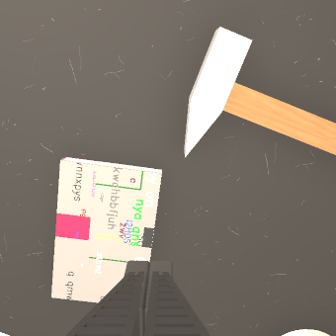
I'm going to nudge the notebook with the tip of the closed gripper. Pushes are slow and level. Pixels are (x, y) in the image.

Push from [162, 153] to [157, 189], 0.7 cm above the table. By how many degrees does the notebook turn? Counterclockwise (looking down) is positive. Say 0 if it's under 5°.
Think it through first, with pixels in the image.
In the image, it goes mostly down.
The center of mass is at [105, 235].
The push's line passes right of the center of mass.
Pushing down, right of the center of mass, turns it clockwise.
Answer: -8
